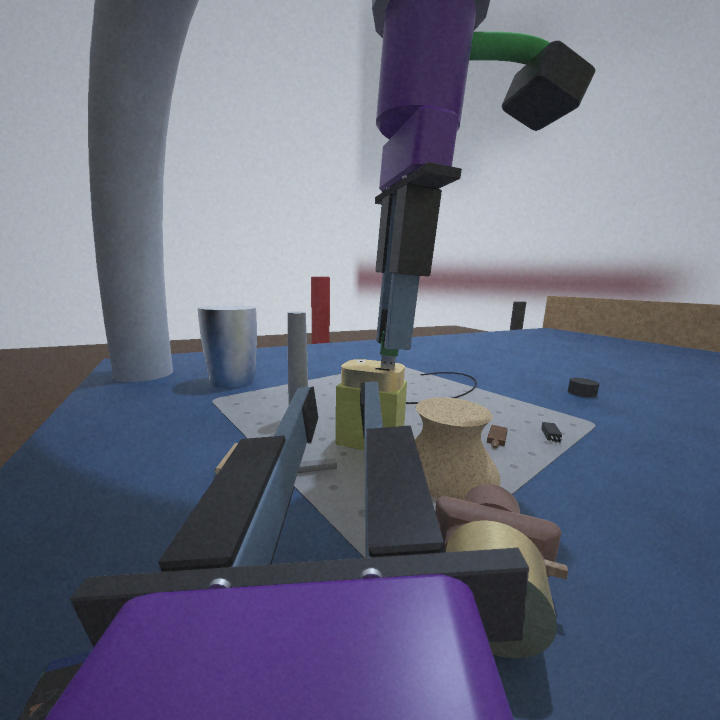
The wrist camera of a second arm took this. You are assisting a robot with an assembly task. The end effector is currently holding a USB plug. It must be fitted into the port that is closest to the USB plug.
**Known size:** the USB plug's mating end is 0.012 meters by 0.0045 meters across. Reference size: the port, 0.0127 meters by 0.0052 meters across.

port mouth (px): (382, 369)
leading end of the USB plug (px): (387, 368)
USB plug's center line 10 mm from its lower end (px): (388, 357)
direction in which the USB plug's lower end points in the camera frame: [-0.09, 0.96, 0.26]
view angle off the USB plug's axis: 74 deg
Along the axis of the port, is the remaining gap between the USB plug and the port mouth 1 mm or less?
yes
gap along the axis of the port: 0.5 mm
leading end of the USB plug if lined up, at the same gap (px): (382, 368)
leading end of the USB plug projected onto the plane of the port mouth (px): (387, 369)
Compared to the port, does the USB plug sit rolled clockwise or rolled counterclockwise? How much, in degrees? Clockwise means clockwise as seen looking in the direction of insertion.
Unclear from this view: somewhere between 2 deg clockwise and 32 deg counterclockwise. A closer look or another angle would help.
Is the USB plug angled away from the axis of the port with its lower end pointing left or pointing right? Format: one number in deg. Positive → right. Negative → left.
-3
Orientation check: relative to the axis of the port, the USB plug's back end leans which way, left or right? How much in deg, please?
3 deg right
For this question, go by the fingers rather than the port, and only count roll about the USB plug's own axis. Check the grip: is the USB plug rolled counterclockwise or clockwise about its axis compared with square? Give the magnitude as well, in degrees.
Unclear from this view: somewhere between 49 deg clockwise and 16 deg clockwise. I'd look again from closer, or from another side.
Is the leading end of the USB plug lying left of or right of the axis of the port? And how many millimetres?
4.2 mm right
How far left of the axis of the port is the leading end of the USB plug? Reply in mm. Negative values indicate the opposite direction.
-4.2
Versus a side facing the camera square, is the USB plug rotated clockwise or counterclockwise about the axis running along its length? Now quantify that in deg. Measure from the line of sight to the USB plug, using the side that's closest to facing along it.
Hard to tell from this view: somewhere between 15 deg clockwise and 18 deg counterclockwise. A closer look or another angle would help.
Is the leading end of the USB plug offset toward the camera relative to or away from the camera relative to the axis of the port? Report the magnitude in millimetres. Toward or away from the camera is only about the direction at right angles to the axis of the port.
Can't tell exactly from this view: probably between 3.0 mm toward and 11.0 mm away. I'd look again from closer, or from another side.
